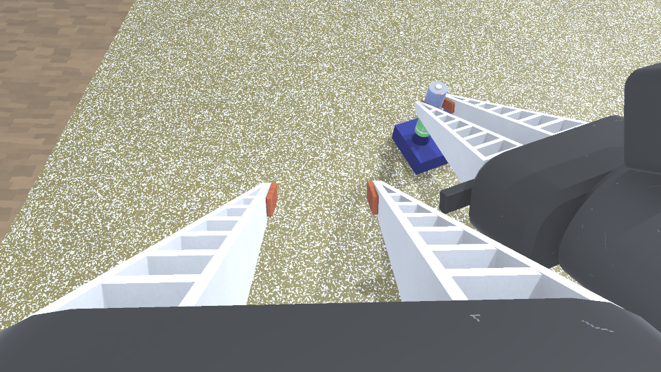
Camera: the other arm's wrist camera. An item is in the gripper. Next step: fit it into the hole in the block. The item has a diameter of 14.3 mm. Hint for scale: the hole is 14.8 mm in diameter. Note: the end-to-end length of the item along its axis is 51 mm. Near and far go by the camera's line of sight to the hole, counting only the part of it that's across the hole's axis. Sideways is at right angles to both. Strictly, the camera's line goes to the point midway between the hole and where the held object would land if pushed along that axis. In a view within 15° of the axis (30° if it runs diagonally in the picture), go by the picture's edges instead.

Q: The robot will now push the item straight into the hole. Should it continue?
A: Yes. It's lined up and straight, so guide it straight in.
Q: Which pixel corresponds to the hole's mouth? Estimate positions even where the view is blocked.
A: (420, 138)
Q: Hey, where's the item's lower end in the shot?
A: (422, 131)
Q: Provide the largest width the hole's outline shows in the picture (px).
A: 17 px
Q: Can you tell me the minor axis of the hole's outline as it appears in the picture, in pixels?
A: 12 px
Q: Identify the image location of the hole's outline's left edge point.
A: (412, 136)
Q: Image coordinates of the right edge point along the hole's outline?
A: (428, 141)
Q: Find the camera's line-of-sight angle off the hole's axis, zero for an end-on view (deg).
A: 42°
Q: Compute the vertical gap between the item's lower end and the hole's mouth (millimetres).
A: 10.0 mm
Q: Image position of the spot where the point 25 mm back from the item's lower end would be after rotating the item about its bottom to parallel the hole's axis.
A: (430, 110)
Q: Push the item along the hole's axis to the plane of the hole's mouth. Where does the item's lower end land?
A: (420, 138)
